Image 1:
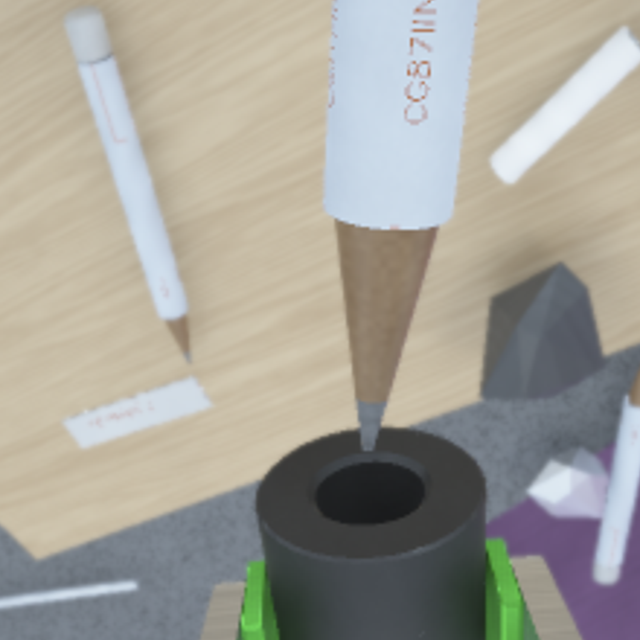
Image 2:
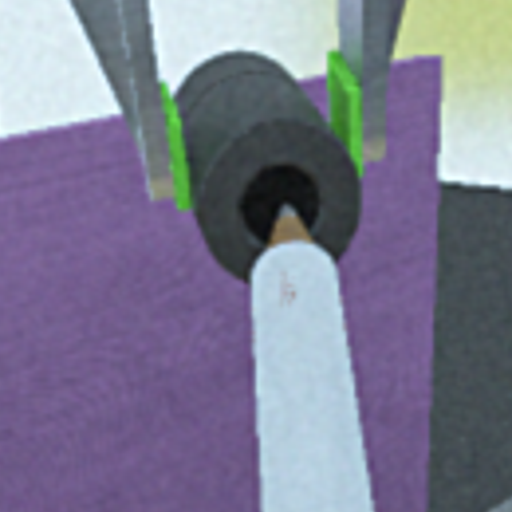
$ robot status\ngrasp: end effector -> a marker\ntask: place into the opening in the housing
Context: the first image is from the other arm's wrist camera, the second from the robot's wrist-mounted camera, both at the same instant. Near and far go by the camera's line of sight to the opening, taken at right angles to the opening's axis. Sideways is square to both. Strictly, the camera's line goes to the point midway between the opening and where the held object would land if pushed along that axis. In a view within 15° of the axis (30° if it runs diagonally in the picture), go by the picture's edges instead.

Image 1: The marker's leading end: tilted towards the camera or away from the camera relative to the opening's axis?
Towards
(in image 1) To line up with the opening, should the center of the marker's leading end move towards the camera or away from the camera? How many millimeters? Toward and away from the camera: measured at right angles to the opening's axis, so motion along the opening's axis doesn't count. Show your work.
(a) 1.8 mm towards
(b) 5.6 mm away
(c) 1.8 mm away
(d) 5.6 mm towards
Image 1: leading end at (367, 448), opening at (369, 487)
Image 2: leading end at (286, 209), opening at (281, 207)
Let g be the gap along the axis, d the offset away from image 1's camera, and s the offset to the right in image 1
s ≈ 0.2 mm
In image 1 it looks 4.1 mm out along the axis: 0.82 g + 0.57 d = 4.1
In image 2 it looks 0.6 mm out along the axis: 0.36 g + 0.86 d - 0.36 s = 0.6
Solving: g = 6.3 mm, d = -1.8 mm
=> c
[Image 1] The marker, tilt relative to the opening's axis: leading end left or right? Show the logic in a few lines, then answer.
Leading end at (367, 448)
30 mm back along its center line: (392, 151)
If it were straight, that would be at (343, 159)
The difference has a component of 50.3 px right
At about 11.31 px/mm, that's 50.3 / 11.31 = 4.4 mm
Its rear end leans asin(4.4 / 30) = 8° that way, so its leading end points left
=> Left
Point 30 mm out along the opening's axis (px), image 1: (346, 224)
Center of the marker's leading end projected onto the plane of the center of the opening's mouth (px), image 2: (279, 196)
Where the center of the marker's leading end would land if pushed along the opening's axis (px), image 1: (371, 496)
